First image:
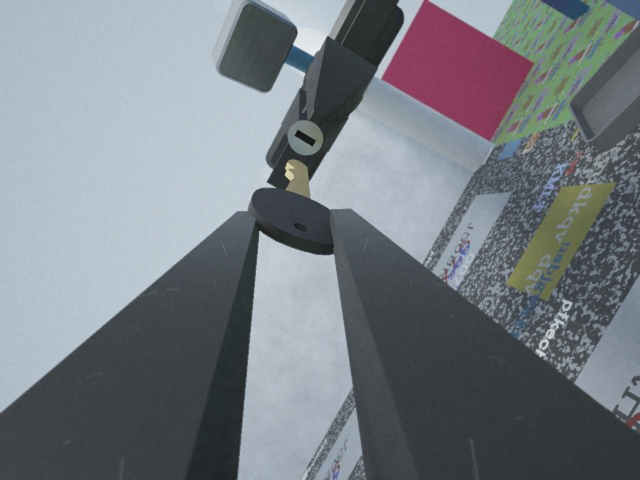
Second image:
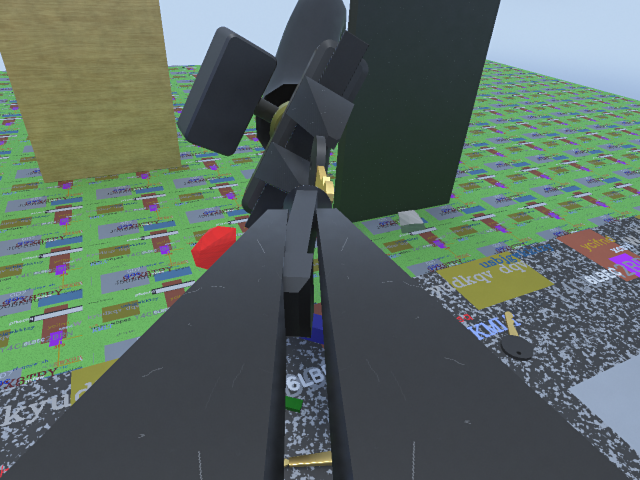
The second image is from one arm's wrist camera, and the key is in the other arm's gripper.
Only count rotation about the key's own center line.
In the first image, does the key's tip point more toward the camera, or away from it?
away
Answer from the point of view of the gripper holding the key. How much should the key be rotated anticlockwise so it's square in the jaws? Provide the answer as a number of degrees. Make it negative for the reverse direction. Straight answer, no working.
+23
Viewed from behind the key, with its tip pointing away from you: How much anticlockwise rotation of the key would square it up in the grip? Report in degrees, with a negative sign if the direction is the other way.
+23
